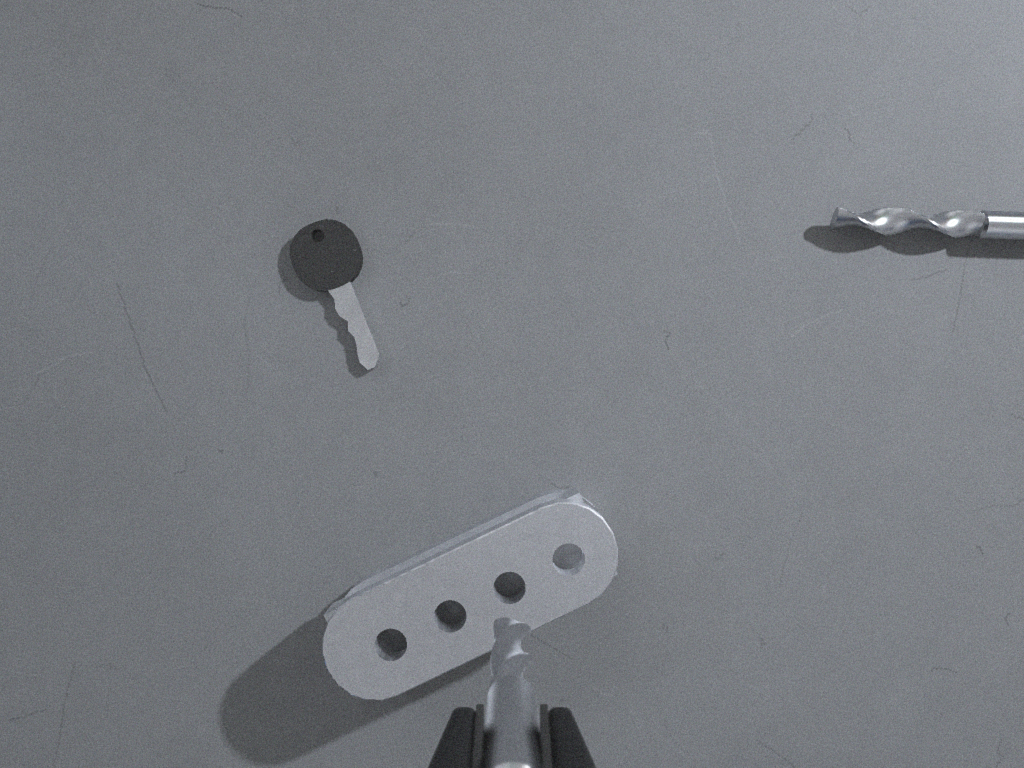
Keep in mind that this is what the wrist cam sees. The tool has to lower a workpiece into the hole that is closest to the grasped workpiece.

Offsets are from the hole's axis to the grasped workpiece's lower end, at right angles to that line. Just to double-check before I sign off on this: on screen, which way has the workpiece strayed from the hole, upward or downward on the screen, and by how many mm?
Upward, 2 mm
